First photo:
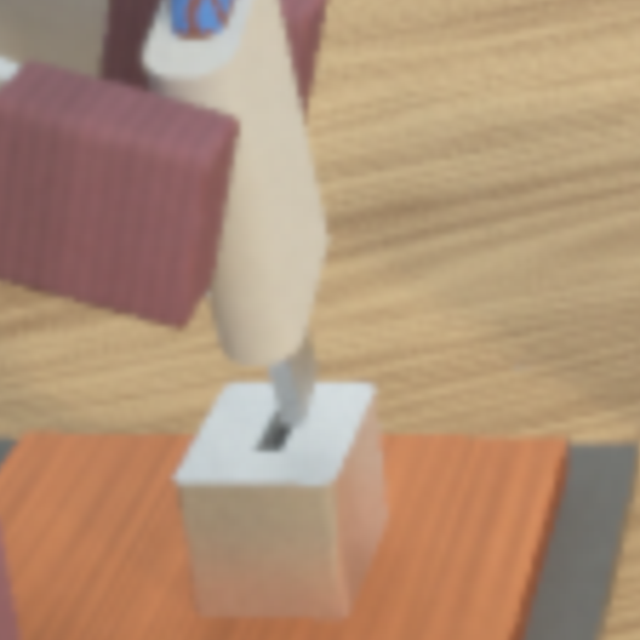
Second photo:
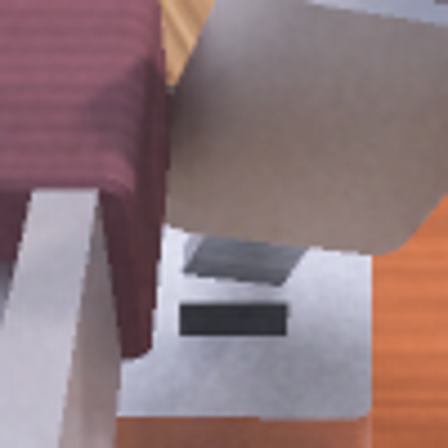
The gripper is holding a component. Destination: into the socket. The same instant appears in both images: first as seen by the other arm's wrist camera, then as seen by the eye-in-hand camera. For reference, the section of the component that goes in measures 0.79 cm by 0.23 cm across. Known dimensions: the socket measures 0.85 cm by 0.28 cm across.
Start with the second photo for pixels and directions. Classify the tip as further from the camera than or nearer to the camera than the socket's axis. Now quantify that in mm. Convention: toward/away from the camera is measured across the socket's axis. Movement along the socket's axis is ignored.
2.8 mm further
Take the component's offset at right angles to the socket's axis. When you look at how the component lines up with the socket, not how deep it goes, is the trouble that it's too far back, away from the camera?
Yes
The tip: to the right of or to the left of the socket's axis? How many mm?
0.5 mm right
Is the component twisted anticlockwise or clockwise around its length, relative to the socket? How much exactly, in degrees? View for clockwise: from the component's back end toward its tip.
0°
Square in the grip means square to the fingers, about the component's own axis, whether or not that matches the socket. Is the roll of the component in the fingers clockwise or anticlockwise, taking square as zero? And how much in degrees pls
0°
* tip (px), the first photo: (300,399)
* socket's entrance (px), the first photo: (277,431)
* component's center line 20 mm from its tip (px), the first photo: (263,240)
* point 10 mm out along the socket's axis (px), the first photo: (265,339)
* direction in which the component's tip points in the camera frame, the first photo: [0.13, 0.64, 0.76]
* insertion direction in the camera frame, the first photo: [0.08, 0.84, 0.53]
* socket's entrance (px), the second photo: (233,319)
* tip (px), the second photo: (231,267)
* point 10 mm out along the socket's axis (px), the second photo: (225,268)
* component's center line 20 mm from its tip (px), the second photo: (303,156)
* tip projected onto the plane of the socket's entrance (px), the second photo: (234,286)
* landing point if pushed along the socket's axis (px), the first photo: (304,432)
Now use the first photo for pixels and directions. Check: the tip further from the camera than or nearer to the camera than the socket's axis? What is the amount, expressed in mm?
0.8 mm nearer
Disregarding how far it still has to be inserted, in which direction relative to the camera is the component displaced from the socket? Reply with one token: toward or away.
toward
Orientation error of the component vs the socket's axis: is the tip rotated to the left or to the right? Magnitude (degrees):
5° right
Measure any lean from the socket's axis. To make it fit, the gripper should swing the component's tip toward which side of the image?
Left
